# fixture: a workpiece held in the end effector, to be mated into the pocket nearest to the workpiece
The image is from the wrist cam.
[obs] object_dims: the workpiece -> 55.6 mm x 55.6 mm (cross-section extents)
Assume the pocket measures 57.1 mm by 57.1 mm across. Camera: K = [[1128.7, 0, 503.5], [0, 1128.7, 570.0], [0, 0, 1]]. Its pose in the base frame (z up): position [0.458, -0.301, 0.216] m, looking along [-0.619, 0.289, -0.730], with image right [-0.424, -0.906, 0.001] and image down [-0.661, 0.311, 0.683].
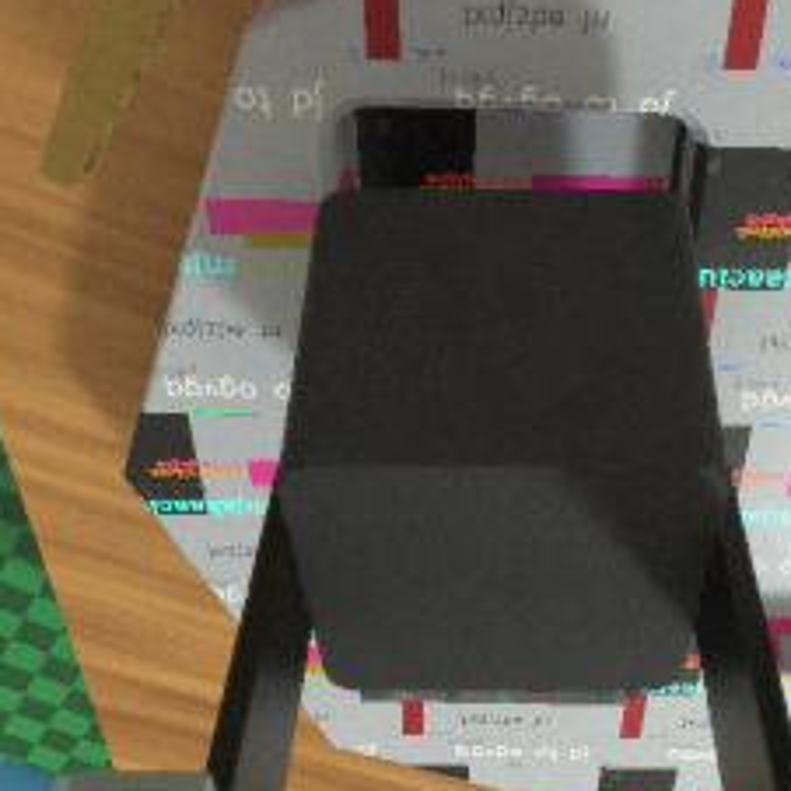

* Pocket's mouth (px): (509, 283)
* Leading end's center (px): (503, 330)
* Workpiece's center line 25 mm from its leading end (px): (503, 444)
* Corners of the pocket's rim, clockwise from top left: (328, 109), (701, 119), (657, 424), (352, 417)
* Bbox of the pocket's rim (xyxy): [328, 109, 701, 424]
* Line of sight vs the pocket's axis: 29°
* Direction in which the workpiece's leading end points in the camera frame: [0.00, -0.82, 0.57]
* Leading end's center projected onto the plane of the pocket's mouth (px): (503, 300)
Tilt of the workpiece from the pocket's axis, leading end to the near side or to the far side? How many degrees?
12° to the near side
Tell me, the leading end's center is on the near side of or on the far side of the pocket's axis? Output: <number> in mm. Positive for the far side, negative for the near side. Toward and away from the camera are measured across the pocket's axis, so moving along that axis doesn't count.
+3
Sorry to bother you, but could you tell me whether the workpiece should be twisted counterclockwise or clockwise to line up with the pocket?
Clockwise
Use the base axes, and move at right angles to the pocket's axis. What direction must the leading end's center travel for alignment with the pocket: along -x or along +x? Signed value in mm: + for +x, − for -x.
+2
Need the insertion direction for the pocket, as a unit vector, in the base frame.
[0.00, 0.00, -1.00]
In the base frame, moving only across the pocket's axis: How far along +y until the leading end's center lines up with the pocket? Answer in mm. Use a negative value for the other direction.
-2
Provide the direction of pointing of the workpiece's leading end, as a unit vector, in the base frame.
[0.19, -0.09, -0.98]
